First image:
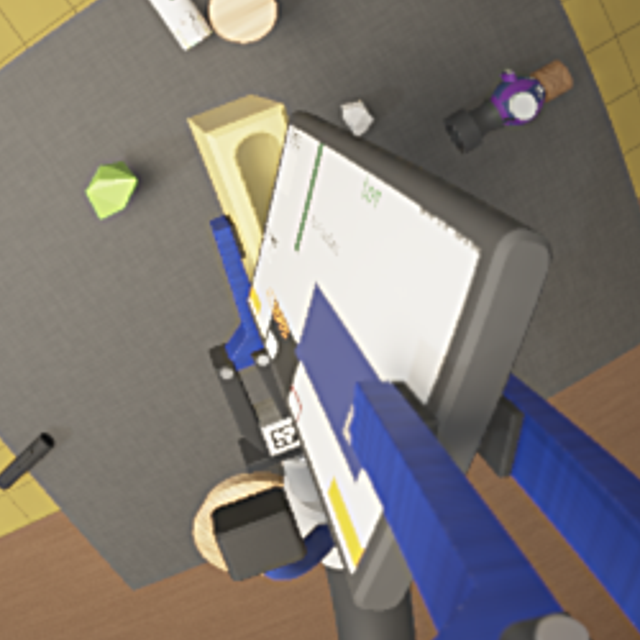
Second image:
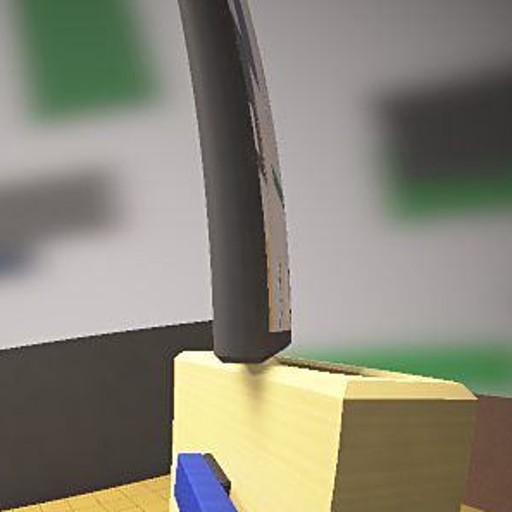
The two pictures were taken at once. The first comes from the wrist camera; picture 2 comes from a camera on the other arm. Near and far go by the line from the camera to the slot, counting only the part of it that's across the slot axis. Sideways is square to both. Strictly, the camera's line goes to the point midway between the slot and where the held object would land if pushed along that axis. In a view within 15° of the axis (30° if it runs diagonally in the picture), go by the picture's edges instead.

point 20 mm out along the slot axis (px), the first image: (306, 257)
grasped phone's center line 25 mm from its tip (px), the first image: (299, 237)
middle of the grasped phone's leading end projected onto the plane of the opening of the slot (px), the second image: (262, 358)
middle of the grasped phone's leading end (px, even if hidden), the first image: (281, 214)

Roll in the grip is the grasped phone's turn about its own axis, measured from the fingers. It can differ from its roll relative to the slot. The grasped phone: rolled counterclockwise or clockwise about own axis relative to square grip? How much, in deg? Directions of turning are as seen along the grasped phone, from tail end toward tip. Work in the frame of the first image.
11° clockwise

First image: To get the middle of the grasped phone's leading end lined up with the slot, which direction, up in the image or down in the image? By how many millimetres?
9 mm down

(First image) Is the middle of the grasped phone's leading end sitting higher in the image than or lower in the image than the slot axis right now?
higher
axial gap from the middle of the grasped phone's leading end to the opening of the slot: 1 mm

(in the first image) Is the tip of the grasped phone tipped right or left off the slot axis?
right
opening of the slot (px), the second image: (282, 360)
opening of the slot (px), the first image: (290, 239)
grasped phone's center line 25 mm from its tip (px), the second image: (258, 242)

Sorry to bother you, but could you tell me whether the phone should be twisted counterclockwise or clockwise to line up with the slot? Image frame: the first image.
Counterclockwise
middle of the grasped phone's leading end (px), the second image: (263, 352)
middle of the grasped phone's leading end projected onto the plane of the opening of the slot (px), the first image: (280, 213)
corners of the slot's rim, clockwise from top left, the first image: (230, 144), (275, 126), (341, 326), (301, 342)

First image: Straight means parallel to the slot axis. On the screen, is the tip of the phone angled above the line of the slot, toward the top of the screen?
Yes

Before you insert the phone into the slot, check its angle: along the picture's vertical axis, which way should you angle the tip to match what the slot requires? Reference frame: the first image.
Down

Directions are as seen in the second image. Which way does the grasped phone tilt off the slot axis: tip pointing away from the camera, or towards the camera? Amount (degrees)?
2° away

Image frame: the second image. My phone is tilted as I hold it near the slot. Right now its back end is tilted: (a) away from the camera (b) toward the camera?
b
